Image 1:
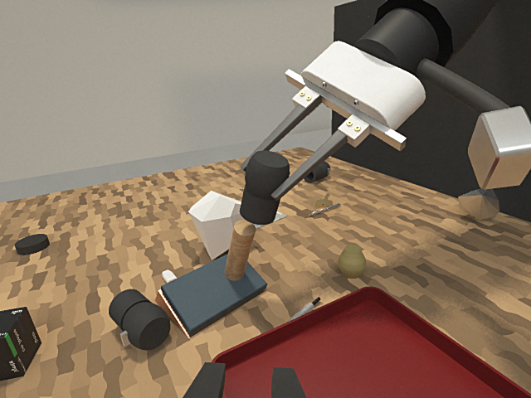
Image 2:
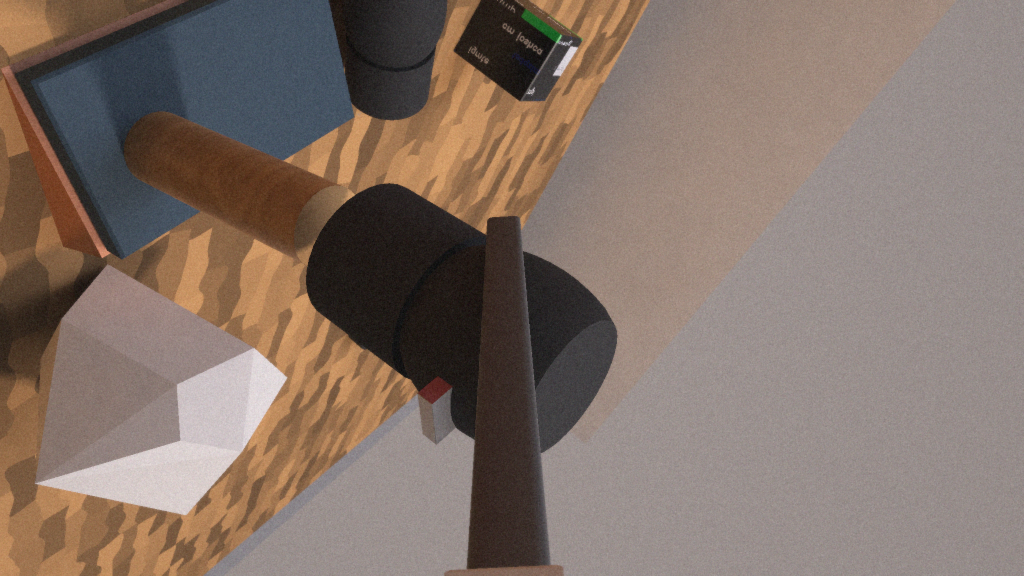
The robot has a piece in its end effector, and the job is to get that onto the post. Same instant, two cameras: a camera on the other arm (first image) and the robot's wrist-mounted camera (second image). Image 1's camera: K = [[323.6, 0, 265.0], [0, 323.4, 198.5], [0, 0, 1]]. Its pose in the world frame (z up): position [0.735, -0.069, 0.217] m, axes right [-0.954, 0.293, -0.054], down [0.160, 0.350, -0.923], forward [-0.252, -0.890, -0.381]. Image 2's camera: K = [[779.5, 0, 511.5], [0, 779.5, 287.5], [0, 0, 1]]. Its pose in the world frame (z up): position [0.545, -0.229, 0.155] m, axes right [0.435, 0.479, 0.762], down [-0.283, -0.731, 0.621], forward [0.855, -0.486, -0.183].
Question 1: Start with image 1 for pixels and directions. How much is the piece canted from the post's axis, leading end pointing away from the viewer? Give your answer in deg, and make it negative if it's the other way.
-7
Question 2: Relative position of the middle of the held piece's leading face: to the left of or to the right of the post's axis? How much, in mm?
Right, 7.5 mm
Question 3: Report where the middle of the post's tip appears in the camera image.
(245, 227)
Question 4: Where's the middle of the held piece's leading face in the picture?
(257, 213)
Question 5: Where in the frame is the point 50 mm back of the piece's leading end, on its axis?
(270, 163)
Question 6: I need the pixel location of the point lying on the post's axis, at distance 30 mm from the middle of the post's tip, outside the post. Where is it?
(251, 203)
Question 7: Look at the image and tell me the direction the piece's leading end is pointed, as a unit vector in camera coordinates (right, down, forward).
[-0.21, 0.82, 0.53]
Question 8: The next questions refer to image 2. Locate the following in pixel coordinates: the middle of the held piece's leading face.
(367, 252)
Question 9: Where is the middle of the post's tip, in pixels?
(328, 227)
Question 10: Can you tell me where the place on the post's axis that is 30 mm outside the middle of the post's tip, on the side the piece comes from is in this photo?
(426, 273)
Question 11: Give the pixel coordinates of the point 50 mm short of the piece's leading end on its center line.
(552, 377)
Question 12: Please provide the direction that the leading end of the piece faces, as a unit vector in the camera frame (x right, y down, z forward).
[-0.75, -0.47, 0.46]
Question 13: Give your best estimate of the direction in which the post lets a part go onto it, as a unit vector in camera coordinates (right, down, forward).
[-0.80, -0.36, 0.48]
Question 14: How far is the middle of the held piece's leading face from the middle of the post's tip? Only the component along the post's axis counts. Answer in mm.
19.4 mm
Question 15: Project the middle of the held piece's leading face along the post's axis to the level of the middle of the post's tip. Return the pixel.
(304, 223)
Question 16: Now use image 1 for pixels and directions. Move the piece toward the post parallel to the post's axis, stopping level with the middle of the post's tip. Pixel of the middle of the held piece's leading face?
(253, 229)
